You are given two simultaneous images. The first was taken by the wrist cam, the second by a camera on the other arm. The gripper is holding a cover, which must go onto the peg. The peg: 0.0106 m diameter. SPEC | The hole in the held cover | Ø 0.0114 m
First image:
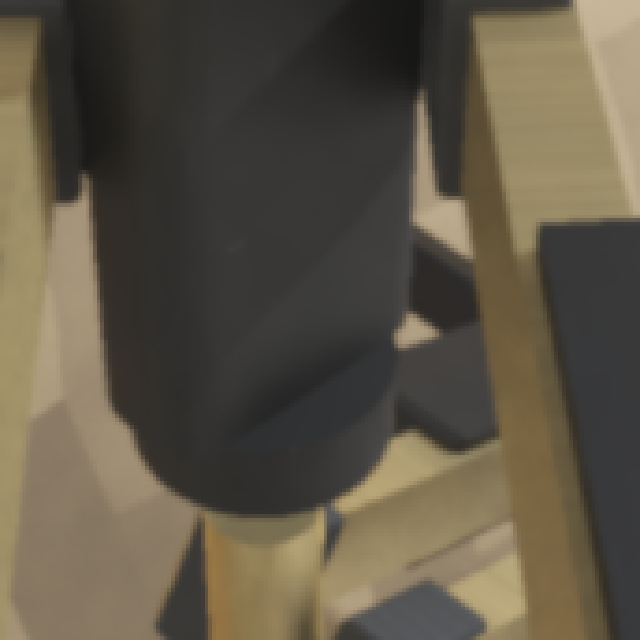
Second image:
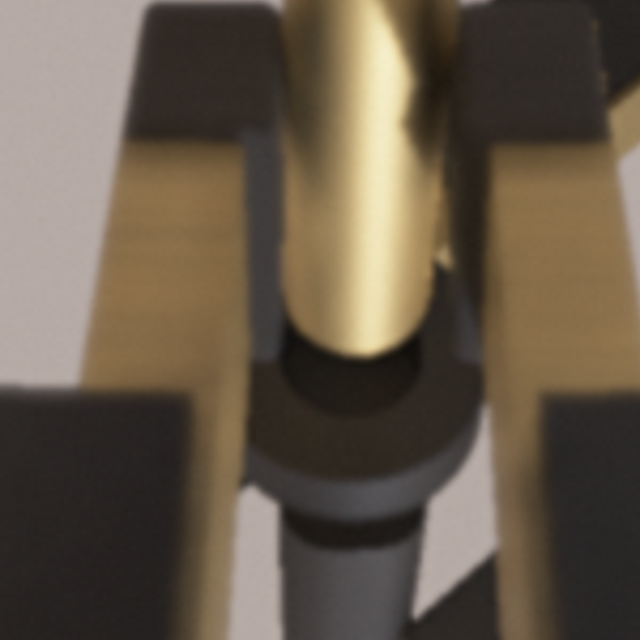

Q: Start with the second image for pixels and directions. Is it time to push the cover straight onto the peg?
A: Yes. It's lined up and straight, so push it straight on.
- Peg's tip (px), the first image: (263, 499)
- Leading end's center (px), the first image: (262, 419)
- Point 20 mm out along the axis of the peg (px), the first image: (260, 354)
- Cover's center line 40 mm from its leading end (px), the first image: (256, 65)
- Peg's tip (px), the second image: (356, 288)
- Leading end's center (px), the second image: (350, 353)
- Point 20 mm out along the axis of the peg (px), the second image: (350, 395)
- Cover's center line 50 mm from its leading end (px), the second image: (341, 562)
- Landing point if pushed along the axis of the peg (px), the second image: (353, 291)
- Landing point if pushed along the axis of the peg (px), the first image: (263, 496)
